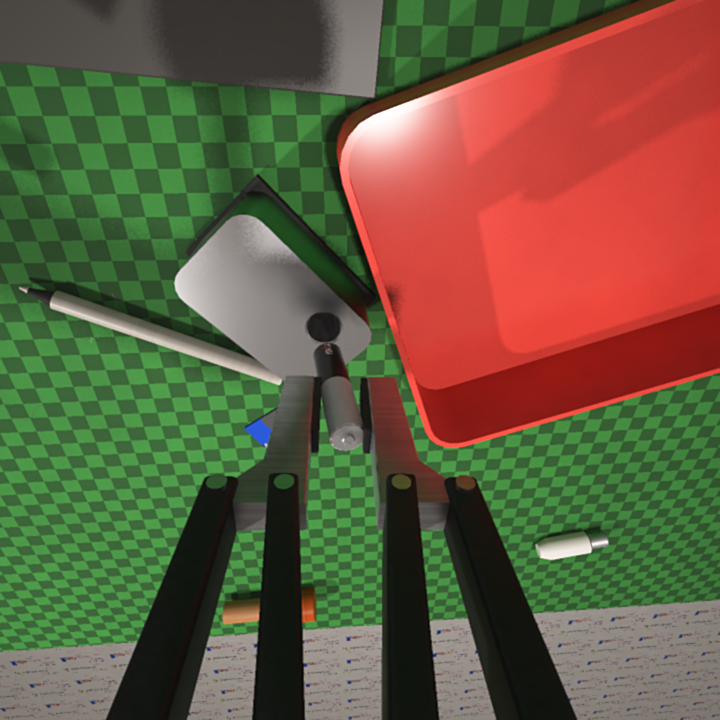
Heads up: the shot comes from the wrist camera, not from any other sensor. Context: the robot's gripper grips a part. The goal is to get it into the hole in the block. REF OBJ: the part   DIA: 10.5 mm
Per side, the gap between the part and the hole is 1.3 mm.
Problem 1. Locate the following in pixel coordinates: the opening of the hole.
(324, 328)
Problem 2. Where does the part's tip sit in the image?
(327, 354)
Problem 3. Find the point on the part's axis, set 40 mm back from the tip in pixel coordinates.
(345, 428)
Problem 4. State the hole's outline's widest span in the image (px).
34 px
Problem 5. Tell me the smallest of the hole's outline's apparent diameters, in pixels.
30 px
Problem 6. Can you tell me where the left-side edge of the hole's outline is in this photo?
(307, 328)
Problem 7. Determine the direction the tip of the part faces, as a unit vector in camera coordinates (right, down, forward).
[-0.19, -0.55, 0.81]
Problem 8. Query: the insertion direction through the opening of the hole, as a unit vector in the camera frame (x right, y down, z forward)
[-0.07, -0.53, 0.85]
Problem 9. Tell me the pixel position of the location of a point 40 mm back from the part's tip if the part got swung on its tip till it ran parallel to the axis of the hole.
(328, 426)
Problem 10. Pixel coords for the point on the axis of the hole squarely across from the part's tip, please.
(324, 347)
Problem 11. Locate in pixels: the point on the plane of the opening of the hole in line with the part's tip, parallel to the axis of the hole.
(327, 335)
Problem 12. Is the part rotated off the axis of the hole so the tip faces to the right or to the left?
Left
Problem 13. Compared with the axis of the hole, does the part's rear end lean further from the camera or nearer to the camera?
Further
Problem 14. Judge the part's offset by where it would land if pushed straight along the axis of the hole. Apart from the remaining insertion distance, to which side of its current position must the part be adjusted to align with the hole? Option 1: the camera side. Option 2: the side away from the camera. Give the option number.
1
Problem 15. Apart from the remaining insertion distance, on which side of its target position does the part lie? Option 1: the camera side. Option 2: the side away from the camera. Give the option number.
2
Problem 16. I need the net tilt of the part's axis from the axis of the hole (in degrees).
7.3 degrees
